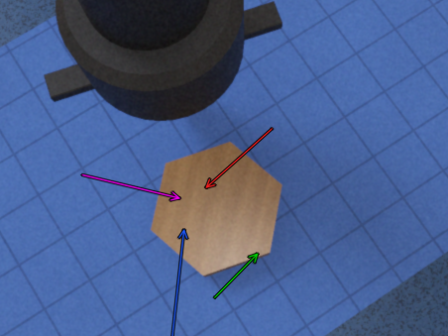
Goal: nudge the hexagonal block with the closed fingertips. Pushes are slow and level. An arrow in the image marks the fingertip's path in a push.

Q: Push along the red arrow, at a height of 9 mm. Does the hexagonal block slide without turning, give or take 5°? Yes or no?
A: No
